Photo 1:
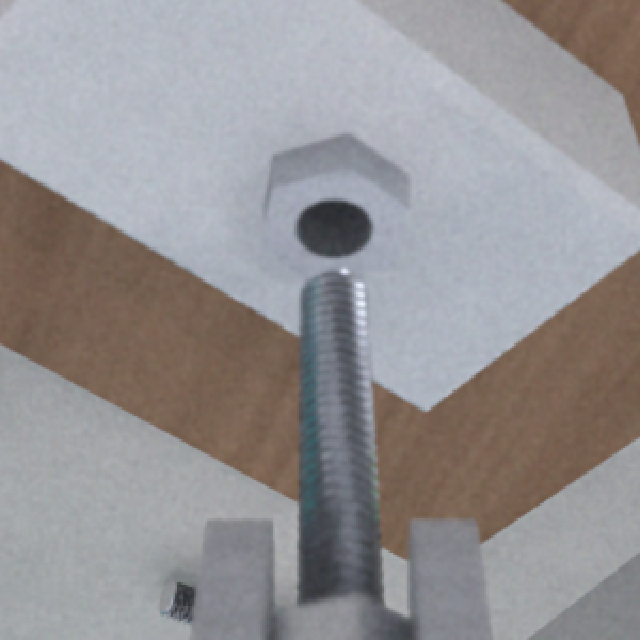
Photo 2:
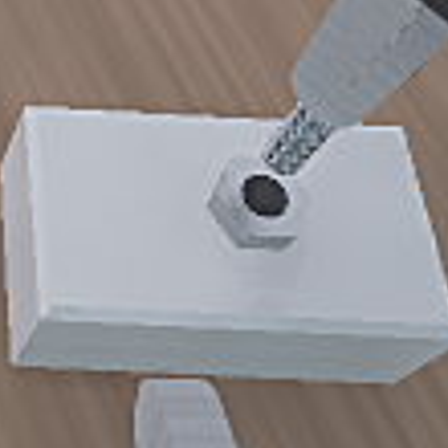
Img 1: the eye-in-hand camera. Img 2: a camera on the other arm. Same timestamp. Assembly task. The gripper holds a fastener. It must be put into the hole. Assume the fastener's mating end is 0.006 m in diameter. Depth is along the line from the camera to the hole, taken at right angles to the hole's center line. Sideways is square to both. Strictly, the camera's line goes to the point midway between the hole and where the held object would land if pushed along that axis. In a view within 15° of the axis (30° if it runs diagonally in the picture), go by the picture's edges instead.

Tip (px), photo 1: (333, 290)
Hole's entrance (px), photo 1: (334, 229)
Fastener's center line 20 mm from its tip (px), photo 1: (338, 486)
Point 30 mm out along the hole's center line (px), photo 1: (332, 499)
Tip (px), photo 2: (279, 158)
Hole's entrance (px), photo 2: (264, 196)
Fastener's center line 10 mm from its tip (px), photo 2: (307, 127)
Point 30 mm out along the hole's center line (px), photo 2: (346, 103)
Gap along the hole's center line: 10.1 mm
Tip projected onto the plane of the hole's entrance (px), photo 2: (255, 187)
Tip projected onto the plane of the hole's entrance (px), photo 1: (334, 214)
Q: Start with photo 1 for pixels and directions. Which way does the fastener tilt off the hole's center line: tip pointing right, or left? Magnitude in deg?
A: 1° left
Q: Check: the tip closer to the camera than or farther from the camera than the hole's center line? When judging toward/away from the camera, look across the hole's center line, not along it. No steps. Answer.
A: Closer
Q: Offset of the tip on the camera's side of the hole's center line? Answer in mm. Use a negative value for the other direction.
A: 1.8
